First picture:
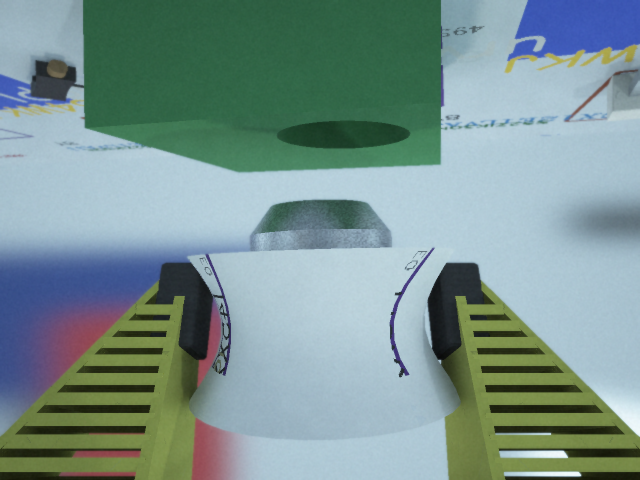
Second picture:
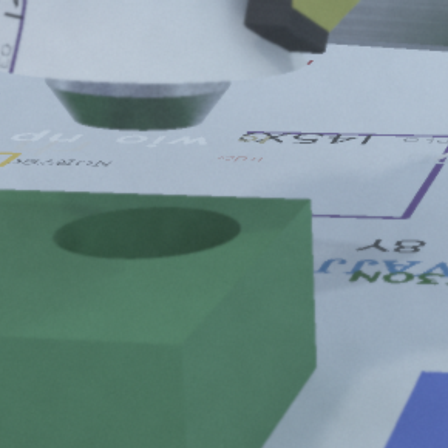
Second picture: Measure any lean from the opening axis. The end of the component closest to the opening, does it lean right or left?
It leans left.
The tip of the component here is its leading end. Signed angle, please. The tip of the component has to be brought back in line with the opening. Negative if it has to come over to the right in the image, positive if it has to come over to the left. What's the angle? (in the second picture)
-4°
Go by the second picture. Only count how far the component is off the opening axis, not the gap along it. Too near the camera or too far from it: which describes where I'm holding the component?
Too far from it.
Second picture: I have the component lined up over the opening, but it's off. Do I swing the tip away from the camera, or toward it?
Away from the camera.
